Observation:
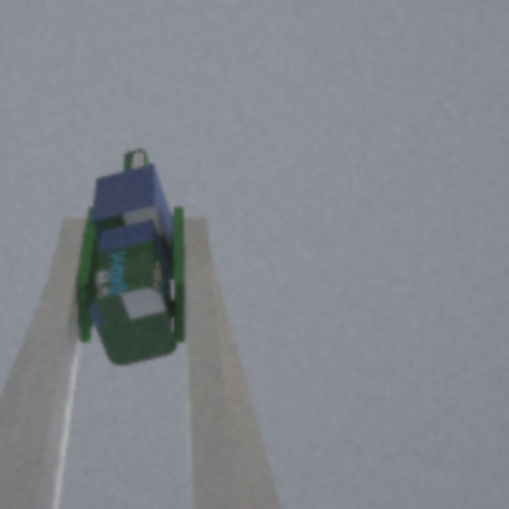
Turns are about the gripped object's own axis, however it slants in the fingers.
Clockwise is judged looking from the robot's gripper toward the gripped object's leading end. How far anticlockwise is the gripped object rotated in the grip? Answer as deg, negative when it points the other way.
16
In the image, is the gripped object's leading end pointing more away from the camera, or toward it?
Away
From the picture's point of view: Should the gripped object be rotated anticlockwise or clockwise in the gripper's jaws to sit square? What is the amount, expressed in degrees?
Clockwise, 16°
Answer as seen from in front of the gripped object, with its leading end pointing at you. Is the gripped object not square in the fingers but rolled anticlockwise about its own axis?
No
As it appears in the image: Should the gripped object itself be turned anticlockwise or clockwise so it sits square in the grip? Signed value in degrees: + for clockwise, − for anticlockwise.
16
